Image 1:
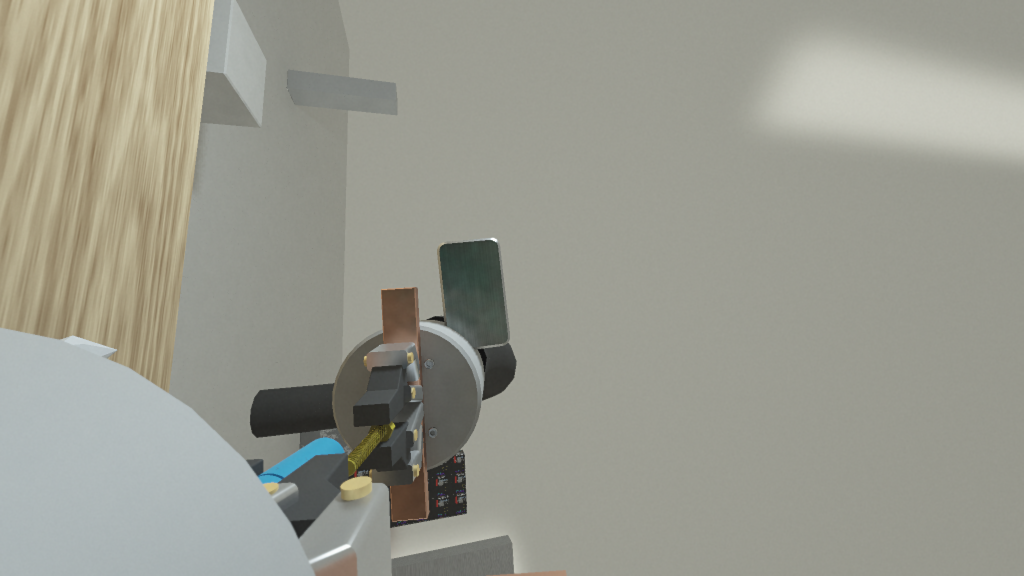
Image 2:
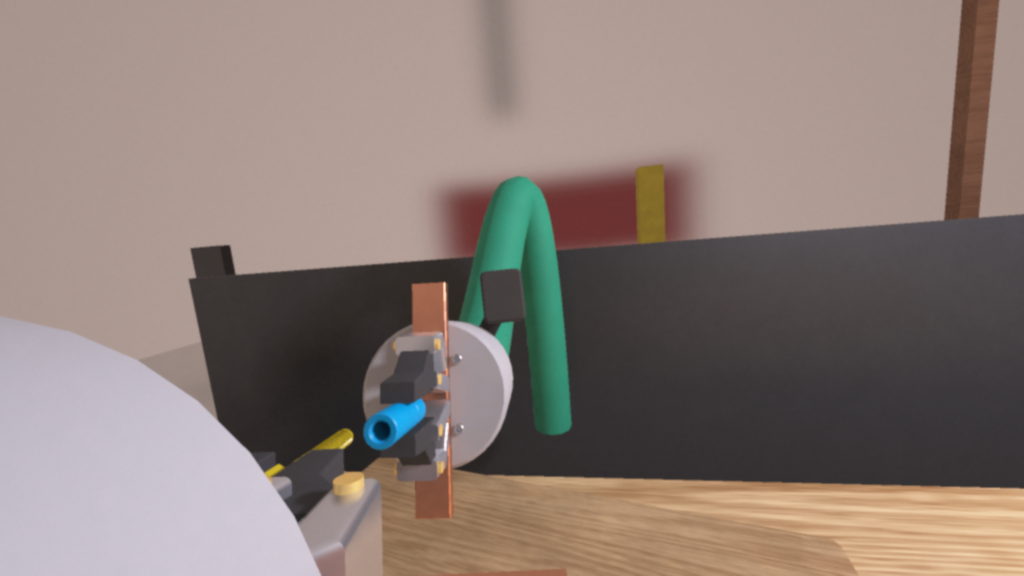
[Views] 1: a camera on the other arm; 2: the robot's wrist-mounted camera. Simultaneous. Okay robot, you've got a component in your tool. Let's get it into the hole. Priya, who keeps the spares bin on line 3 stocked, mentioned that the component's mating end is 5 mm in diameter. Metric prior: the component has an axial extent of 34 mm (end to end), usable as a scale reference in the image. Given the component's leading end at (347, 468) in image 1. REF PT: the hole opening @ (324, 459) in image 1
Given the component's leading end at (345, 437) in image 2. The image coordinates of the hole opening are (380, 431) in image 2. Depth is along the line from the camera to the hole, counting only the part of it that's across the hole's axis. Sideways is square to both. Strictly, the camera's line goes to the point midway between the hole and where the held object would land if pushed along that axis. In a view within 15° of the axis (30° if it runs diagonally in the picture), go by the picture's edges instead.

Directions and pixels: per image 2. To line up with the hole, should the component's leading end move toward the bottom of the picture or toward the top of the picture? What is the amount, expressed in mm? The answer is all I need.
down, 1.0 mm
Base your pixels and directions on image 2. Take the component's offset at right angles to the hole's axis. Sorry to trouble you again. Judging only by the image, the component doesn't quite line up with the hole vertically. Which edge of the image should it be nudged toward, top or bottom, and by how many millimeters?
Bottom, 1.0 mm
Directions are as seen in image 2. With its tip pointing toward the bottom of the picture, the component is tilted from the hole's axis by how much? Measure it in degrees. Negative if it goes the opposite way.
-2
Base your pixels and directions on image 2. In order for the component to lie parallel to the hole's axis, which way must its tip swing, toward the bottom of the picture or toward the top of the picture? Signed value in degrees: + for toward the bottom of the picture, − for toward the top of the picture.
2
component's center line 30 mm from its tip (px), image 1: (380, 430)
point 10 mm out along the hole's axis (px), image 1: (342, 445)
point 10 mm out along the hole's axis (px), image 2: (365, 441)
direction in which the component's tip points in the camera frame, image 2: [0.01, 0.08, 1.00]
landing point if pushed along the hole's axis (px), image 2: (360, 428)
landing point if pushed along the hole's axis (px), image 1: (330, 484)
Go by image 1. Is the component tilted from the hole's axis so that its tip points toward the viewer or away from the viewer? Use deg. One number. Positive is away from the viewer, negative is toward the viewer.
-1
